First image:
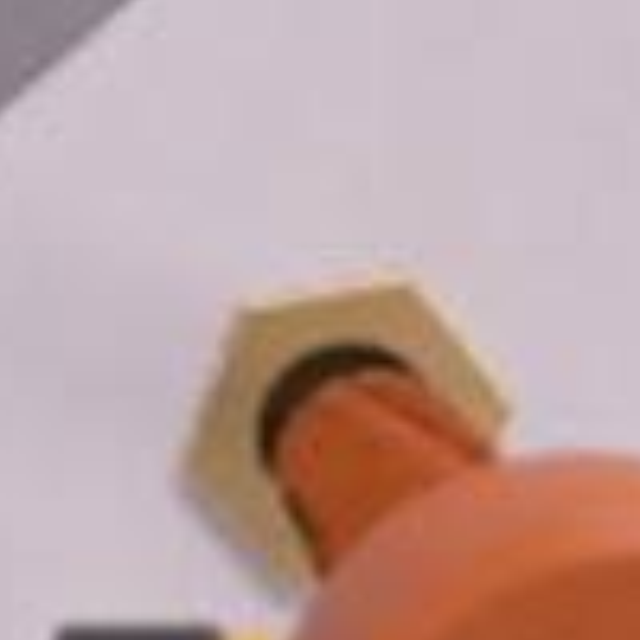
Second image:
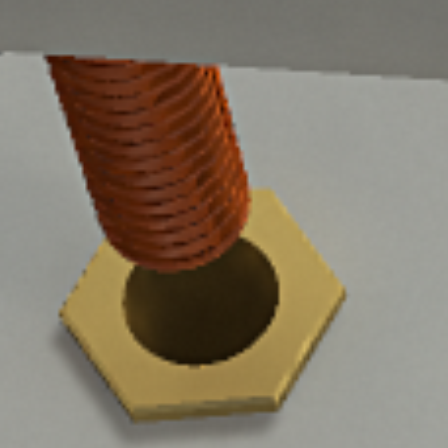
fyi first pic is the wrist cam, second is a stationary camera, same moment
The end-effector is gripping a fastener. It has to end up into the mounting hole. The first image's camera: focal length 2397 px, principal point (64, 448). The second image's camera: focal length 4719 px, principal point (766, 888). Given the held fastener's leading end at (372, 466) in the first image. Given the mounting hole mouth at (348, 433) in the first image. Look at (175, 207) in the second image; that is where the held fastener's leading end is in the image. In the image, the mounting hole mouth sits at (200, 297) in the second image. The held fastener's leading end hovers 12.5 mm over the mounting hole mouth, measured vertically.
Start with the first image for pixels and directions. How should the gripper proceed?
It's lined up and straight, so push it straight in.
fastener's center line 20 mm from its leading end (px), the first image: (420, 535)
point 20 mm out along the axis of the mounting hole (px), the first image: (388, 491)
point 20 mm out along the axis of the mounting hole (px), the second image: (159, 153)
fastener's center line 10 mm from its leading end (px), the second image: (153, 133)
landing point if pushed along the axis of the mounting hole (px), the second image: (200, 296)
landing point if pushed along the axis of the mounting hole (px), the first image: (348, 431)
